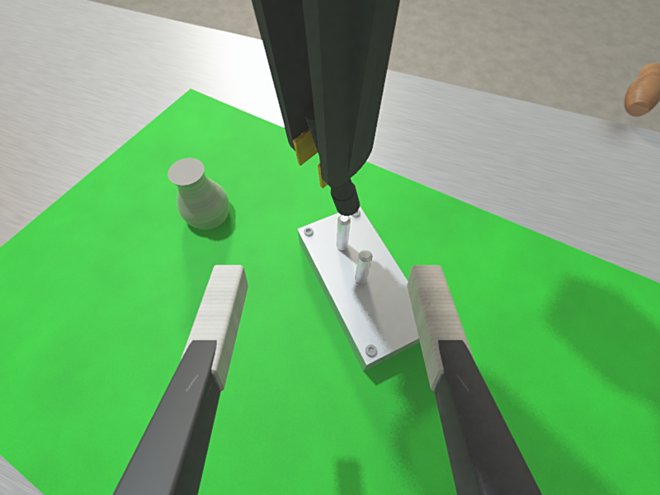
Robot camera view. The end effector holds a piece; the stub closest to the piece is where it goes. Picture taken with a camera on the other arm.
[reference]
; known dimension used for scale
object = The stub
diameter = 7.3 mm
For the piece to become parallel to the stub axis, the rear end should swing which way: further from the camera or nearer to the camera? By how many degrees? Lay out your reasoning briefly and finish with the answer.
Lower end at [348, 206]
10 mm back along its center line: [344, 194]
If it were straight, that would be at [349, 193]
The difference has a component of 1.2 px nearer to the camera
At about 1.66 px/mm, that's 1.2 / 1.66 = 0.7 mm
Its rear end leans asin(0.7 / 10) = 4° that way, so its lower end points further from the camera
Answer: further, 4°
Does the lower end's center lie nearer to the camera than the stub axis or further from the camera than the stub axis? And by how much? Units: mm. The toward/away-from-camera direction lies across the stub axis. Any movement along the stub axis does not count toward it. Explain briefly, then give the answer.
Lower end at [348, 206], stub at [344, 218]
Gap along the axis ≈ 13.1 mm
Pushed straight on, it lands at [346, 220]
Its miss has a component of 2.0 px nearer to the camera
Scale that way ≈ 1.54 px/mm
Offset = 2.0 / 1.54 = 1.3 mm
Answer: nearer, 1.3 mm
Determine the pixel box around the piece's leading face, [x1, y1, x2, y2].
[336, 195, 360, 216]
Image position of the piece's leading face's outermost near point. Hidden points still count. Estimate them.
[347, 216]
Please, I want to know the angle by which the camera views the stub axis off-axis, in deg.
34°
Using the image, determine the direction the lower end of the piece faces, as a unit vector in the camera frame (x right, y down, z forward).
[0.23, 0.44, 0.87]
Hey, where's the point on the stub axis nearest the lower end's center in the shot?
[345, 203]
